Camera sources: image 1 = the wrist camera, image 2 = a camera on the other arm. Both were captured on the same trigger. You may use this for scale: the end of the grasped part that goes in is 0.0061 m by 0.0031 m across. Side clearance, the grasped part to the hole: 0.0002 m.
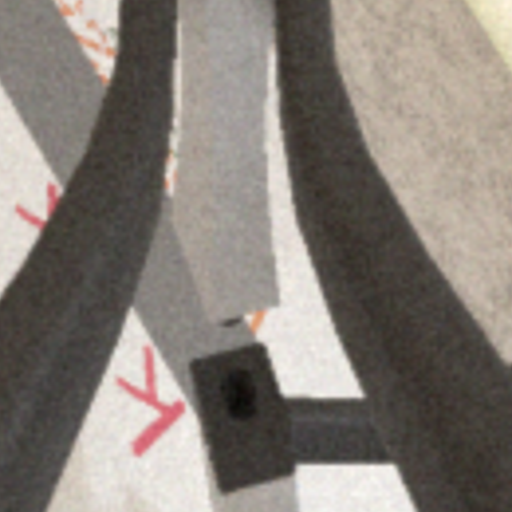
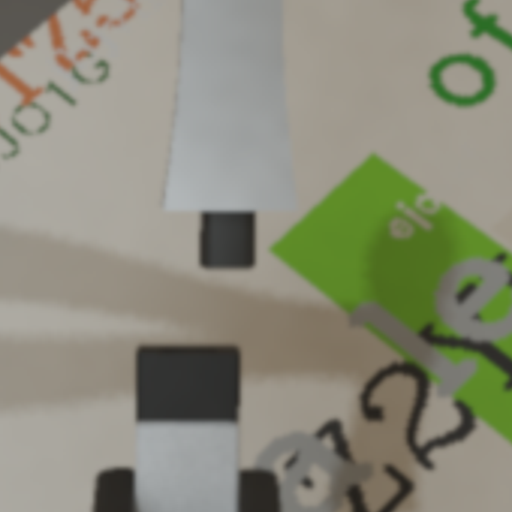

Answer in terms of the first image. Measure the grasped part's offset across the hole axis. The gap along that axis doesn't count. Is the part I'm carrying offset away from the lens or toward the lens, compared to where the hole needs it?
It's offset away from the lens.

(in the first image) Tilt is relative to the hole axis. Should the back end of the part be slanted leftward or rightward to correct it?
It should be slanted leftward.

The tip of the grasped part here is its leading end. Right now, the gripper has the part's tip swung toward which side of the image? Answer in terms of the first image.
Left
